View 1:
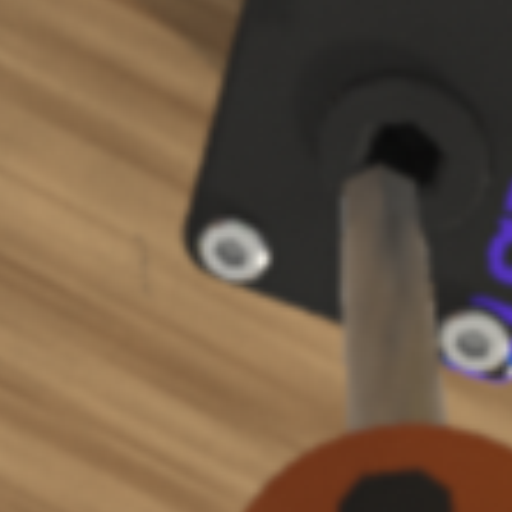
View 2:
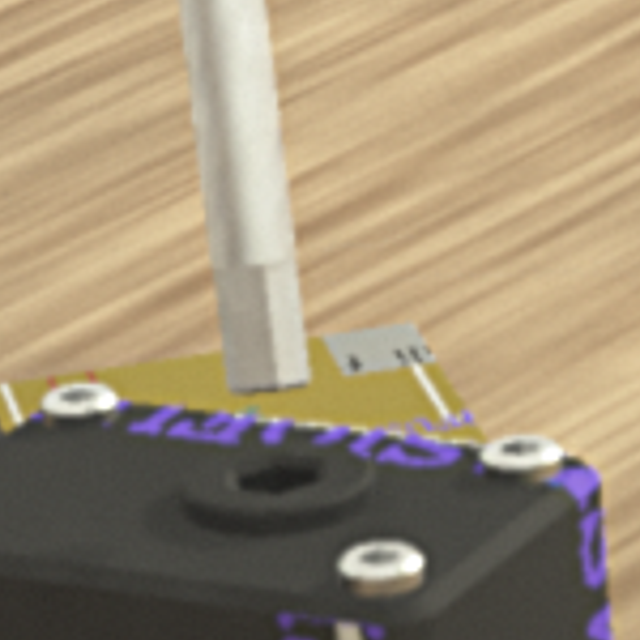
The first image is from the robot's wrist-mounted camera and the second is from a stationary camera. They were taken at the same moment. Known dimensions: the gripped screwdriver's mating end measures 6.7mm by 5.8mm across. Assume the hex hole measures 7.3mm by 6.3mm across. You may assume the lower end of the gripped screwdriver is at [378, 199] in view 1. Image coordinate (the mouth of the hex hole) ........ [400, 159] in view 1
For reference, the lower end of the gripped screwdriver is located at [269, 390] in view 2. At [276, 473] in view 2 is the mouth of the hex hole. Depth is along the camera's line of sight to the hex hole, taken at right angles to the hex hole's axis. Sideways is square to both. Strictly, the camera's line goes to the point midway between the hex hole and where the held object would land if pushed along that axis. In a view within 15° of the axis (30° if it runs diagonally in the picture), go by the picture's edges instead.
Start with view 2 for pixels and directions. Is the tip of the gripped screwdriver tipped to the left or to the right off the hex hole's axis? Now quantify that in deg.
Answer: right, 1.6°
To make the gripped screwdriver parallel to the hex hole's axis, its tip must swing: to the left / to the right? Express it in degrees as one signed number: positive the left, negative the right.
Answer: 1.6
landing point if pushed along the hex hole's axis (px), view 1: [399, 160]
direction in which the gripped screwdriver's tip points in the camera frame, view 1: [0.00, -0.31, 0.95]
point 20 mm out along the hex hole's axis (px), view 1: [338, 278]
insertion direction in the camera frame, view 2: [0.14, 0.92, 0.36]
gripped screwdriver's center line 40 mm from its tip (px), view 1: [398, 441]
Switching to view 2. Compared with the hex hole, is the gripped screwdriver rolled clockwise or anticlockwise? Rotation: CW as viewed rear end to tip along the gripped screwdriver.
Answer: anticlockwise
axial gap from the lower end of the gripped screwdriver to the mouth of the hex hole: 7.1 mm
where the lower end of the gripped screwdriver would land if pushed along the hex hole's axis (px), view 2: [277, 474]
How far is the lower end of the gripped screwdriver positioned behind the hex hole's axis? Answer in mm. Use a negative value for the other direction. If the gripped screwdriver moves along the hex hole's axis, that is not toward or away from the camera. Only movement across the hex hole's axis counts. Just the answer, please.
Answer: -0.1
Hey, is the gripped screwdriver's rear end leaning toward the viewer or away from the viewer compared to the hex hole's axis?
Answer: away
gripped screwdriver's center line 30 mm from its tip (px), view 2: [222, 8]
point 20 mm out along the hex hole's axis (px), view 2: [253, 234]
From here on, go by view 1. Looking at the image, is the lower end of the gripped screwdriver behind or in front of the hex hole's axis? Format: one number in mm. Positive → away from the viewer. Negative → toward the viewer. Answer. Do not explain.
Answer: 0.1
